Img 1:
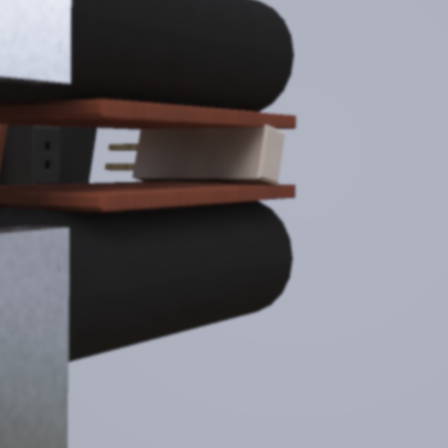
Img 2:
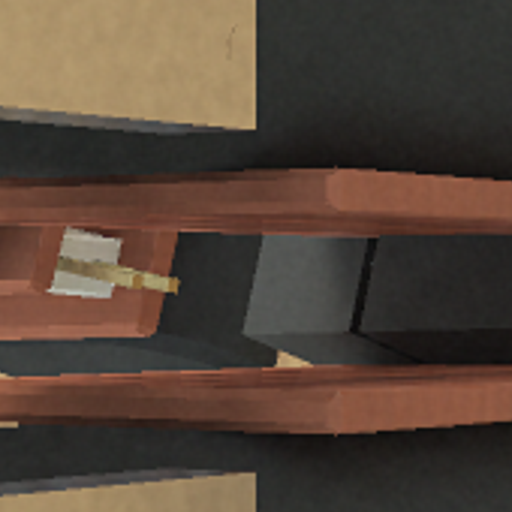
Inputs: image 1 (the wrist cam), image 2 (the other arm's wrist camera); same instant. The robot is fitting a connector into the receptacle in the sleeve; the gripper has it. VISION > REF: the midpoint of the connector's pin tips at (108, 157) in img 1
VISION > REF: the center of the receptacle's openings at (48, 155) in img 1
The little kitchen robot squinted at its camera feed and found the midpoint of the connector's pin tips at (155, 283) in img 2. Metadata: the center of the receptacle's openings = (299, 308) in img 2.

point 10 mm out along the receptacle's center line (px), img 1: (107, 156)
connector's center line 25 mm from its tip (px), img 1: (257, 155)
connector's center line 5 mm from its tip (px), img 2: (97, 269)
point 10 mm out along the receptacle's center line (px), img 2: (166, 312)
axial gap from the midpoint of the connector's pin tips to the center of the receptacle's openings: 11.5 mm
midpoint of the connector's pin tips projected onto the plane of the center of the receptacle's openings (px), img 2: (307, 277)
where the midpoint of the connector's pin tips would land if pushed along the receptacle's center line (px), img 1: (39, 156)
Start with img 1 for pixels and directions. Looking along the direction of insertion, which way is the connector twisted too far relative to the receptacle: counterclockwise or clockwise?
clockwise
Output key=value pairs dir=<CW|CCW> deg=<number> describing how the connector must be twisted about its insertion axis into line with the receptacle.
dir=CCW deg=13
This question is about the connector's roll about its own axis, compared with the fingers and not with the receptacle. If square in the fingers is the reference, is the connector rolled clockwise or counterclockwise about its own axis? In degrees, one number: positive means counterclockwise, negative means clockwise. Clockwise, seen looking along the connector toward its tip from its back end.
-13
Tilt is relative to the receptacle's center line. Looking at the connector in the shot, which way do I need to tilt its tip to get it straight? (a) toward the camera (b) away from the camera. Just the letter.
a
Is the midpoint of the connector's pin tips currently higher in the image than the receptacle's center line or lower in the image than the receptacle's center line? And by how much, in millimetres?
lower, 0.1 mm
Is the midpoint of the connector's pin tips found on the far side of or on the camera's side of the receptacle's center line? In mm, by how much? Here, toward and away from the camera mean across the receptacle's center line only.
camera's side, 1.8 mm
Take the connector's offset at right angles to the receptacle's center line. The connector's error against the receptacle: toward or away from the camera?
Toward
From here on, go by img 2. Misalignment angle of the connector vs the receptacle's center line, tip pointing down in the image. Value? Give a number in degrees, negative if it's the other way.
11
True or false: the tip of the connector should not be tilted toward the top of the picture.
False
